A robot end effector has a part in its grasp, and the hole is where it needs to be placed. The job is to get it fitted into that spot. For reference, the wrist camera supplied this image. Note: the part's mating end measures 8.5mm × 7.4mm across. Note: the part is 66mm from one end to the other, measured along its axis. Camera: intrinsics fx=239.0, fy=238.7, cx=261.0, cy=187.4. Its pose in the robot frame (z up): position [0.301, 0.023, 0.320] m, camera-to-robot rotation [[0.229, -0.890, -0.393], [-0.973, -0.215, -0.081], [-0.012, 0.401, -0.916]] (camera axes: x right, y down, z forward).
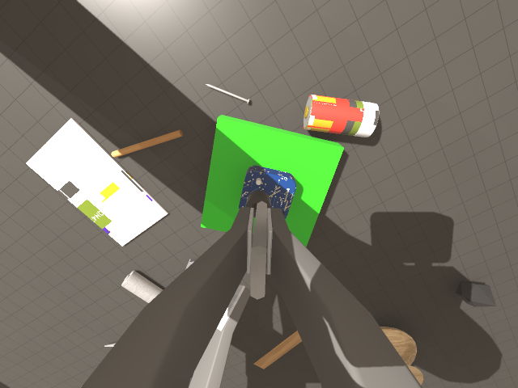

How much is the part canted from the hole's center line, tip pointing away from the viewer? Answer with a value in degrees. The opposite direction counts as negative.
4
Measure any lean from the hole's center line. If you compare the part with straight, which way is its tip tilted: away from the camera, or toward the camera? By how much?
Away from the camera, 4 degrees
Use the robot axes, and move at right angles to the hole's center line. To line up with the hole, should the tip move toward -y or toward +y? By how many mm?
+y, 2 mm
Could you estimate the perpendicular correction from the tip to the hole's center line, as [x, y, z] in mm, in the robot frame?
[-5.8, 1.5, 0.0]
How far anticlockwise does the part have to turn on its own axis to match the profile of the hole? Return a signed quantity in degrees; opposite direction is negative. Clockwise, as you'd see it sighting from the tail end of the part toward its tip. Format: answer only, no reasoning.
-12
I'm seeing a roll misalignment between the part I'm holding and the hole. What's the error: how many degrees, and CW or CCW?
12° CCW
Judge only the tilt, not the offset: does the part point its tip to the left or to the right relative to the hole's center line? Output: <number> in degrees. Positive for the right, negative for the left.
1
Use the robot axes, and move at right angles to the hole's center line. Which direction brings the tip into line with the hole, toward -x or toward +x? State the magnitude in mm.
-x, 6 mm
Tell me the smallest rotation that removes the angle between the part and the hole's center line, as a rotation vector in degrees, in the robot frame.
[2, -3, 0]
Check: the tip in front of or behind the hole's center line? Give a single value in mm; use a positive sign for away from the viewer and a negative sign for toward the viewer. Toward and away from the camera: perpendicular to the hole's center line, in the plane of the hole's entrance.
-5
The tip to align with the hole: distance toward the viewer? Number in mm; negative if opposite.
-5
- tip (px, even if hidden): (261, 206)
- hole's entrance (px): (258, 207)
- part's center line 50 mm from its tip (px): (259, 244)
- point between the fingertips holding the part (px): (260, 226)
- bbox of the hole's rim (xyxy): [252, 202, 263, 212]
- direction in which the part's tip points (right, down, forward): [0.03, -0.34, 0.94]
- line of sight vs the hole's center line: 28 deg
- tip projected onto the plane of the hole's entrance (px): (262, 201)
